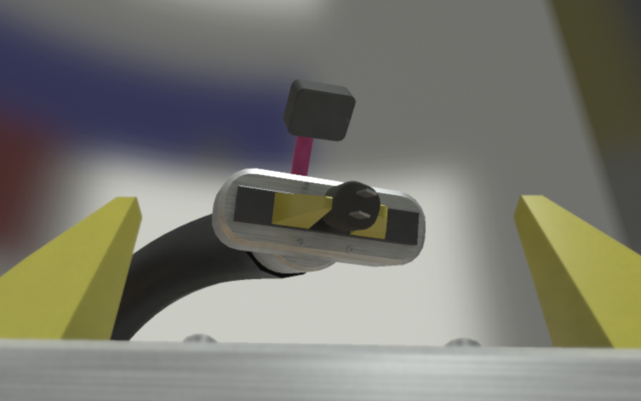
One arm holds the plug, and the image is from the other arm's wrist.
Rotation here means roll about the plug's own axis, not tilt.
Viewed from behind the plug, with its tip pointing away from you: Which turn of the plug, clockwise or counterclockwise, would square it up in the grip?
Clockwise

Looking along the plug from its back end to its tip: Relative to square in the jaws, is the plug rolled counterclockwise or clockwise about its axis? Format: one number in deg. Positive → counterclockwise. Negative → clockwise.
13

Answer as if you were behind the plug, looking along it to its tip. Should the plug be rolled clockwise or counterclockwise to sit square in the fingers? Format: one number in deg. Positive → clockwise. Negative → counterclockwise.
13
